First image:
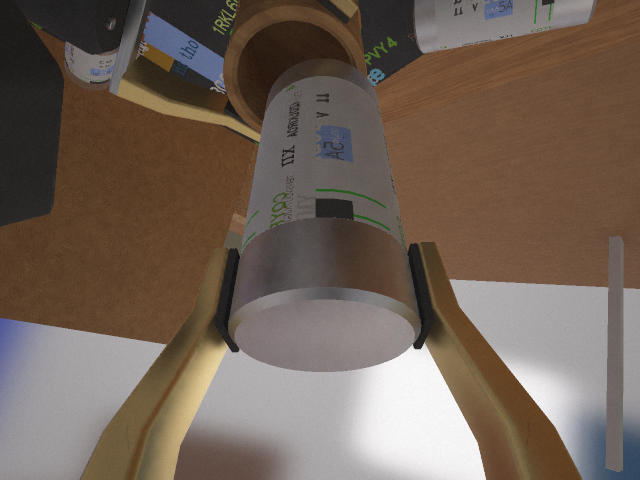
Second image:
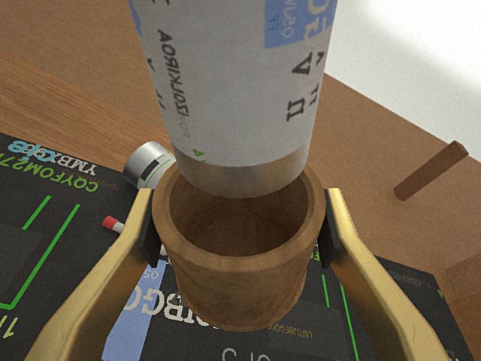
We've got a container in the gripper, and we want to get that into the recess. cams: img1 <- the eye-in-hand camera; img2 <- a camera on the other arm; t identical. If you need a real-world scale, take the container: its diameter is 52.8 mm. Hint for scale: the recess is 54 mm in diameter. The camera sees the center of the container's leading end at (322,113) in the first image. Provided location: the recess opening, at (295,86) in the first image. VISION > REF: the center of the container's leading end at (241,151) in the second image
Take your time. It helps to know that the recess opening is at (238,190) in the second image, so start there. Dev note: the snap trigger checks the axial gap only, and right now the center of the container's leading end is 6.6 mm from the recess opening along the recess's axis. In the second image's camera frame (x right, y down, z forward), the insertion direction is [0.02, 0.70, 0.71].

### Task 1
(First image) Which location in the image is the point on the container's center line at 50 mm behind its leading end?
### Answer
(323,185)
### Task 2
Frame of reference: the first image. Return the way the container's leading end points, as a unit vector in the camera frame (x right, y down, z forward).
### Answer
[0.00, -0.78, 0.62]
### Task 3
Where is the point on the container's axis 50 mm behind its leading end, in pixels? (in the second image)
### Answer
(234,12)
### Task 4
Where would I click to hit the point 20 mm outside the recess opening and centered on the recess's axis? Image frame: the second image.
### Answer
(237,150)
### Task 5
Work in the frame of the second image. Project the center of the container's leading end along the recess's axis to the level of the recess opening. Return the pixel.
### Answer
(241,163)
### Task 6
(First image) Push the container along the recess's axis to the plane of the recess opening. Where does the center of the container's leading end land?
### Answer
(322,105)
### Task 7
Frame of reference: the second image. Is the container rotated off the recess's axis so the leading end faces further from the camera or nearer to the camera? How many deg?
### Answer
Further, 1.6 deg
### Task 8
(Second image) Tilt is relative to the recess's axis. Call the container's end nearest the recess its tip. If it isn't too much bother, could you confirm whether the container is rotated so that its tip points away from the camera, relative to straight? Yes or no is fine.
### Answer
Yes
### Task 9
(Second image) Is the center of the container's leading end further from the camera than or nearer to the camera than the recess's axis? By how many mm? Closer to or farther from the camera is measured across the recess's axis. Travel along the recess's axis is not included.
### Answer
Further, 15.7 mm
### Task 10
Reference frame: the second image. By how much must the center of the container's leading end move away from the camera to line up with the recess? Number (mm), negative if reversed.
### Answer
-15.7
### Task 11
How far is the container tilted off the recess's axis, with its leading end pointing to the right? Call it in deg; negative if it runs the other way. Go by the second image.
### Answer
1.6
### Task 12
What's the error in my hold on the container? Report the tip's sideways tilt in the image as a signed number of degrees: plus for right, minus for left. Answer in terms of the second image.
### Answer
1.6°
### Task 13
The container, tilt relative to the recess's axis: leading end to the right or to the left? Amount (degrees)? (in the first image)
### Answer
Right, 0.6 deg
